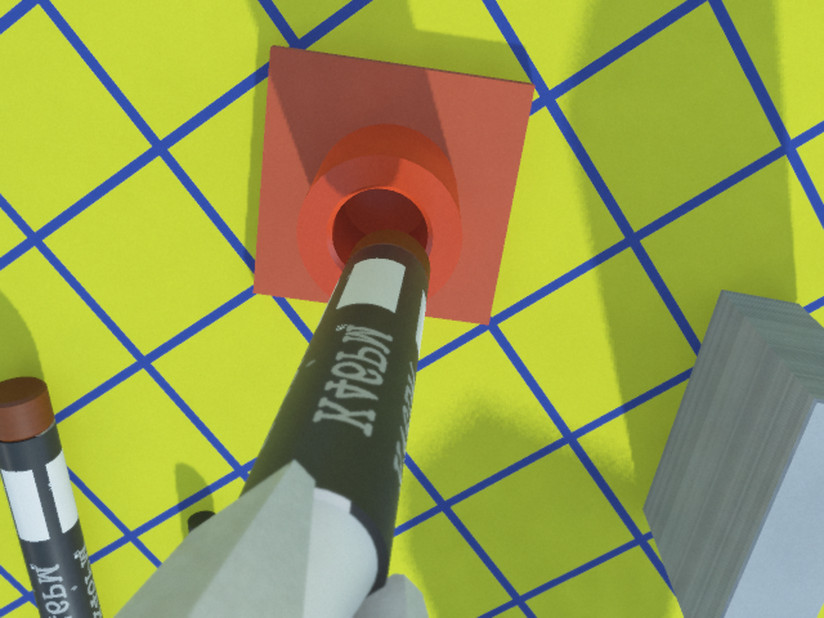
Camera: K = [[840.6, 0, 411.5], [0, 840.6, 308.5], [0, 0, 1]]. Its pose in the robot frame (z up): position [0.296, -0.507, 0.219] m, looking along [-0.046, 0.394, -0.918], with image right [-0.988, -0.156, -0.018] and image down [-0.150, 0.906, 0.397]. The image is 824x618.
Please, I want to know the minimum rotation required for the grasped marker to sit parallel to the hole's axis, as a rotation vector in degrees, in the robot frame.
[-3, -3, 0]
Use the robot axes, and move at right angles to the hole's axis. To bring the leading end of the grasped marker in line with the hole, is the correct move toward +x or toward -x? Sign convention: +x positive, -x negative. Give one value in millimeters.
3.2
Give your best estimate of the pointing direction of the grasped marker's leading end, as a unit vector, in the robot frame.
[-0.05, 0.04, -1.00]
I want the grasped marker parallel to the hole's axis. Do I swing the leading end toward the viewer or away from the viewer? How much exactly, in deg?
3 degrees toward
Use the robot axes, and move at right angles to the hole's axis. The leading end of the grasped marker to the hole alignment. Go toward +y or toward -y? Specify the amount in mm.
3.5 mm -y
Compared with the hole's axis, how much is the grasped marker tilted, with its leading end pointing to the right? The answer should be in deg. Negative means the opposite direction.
3
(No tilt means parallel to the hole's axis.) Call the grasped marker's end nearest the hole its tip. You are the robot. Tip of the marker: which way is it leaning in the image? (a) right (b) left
a
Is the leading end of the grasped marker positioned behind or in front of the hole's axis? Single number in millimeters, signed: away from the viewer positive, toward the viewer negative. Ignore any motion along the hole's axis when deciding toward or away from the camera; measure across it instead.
3.5
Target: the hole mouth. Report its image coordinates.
(379, 237)
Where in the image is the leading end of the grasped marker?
(389, 268)
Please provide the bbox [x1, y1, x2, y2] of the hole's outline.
[331, 190, 427, 282]
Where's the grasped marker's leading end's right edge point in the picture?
(425, 274)
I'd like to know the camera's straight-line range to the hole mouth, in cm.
19.0 cm
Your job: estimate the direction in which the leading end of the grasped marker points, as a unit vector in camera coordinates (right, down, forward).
[0.06, -0.35, 0.94]
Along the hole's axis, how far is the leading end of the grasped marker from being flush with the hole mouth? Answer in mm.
9.4 mm
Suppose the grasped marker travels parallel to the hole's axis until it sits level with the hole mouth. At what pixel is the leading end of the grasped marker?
(391, 253)
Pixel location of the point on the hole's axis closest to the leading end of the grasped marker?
(377, 251)
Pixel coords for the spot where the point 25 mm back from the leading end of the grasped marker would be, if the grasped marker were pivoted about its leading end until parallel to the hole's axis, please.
(383, 314)
